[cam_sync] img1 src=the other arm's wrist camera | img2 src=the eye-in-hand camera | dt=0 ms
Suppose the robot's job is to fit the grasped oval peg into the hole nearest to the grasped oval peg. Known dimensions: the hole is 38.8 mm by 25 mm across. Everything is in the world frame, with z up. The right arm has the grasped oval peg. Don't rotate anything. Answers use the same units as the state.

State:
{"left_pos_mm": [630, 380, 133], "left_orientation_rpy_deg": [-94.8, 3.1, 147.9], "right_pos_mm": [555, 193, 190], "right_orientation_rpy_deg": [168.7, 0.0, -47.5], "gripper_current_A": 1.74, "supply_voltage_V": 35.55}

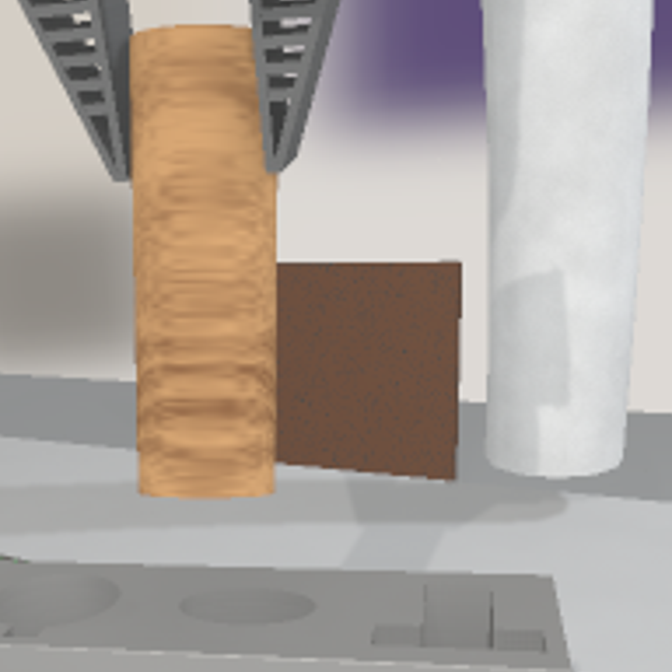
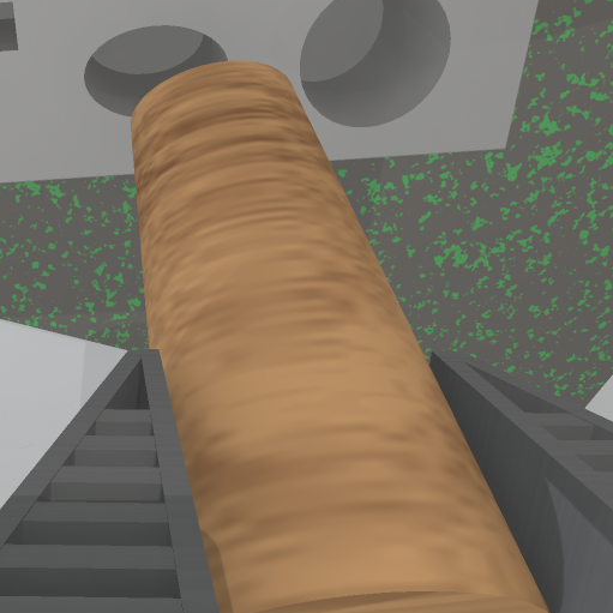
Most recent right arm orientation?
[168.7, 0.0, -47.5]
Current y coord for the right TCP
193
